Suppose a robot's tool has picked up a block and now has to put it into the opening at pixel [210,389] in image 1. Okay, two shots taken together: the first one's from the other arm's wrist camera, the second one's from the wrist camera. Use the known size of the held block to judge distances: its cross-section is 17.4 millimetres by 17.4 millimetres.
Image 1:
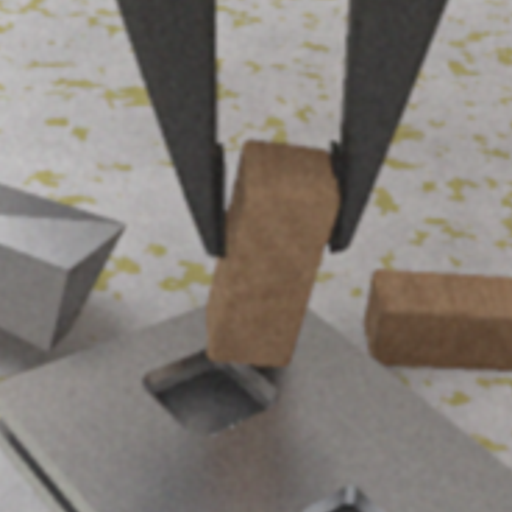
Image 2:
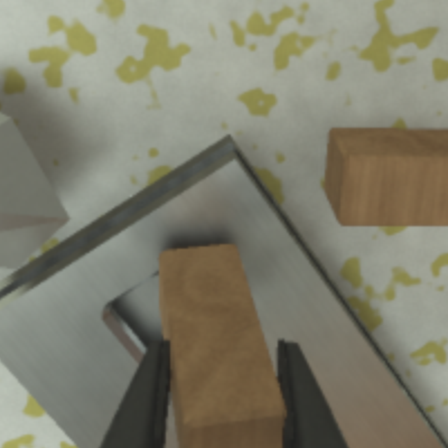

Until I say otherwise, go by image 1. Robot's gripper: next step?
Swing the block's back end 6.0° left and 5.7° away from the camera, pivoting on its tip. Roll it 32.9° counterclockwise, as seen from its back end. Shift the block 0.0063 m left and 0.0137 m toward the camera. Then push it straight in.
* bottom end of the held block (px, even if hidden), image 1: (246, 337)
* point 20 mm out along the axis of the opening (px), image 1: (218, 308)
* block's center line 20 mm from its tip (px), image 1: (265, 265)
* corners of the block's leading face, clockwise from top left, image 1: (208, 308), (279, 314), (286, 366), (211, 361)
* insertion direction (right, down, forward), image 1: [-0.14, 0.84, 0.52]
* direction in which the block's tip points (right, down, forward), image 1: [-0.25, 0.77, 0.59]
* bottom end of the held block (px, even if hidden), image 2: (197, 276)
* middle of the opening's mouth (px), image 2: (162, 319)
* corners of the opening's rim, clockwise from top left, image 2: (105, 312), (173, 268), (219, 327), (152, 369)
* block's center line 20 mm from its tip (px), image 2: (212, 345)
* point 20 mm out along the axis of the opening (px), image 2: (163, 383)
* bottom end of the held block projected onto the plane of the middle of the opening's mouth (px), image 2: (197, 268)
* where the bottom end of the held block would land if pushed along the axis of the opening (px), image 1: (245, 349)
